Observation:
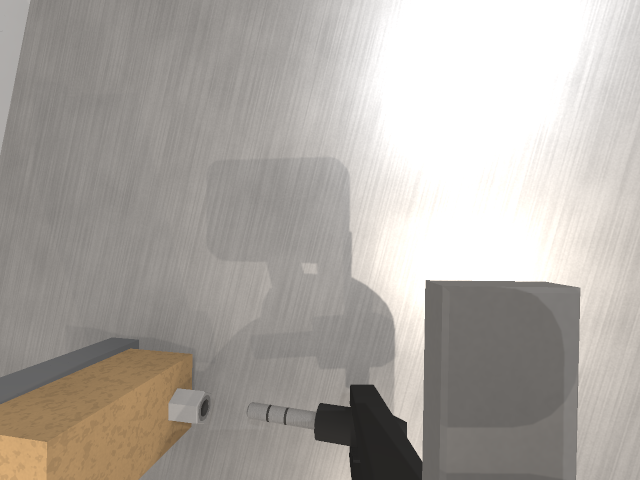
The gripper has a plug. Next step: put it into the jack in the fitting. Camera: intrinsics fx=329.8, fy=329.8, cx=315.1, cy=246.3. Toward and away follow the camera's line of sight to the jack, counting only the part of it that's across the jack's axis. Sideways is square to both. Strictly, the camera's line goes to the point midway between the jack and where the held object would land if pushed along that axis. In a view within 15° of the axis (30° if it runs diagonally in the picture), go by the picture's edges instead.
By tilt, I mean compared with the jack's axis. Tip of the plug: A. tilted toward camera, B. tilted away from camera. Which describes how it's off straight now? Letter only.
B
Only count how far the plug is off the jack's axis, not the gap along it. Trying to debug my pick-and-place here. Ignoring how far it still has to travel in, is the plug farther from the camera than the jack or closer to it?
Farther
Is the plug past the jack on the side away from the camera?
Yes
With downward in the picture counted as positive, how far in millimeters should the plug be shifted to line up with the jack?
+1.1 mm
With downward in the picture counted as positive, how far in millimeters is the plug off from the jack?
-1.1 mm
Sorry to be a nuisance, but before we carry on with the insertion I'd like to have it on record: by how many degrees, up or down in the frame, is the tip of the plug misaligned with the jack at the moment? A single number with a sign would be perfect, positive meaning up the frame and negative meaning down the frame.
+2°
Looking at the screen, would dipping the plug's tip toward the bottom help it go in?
Yes
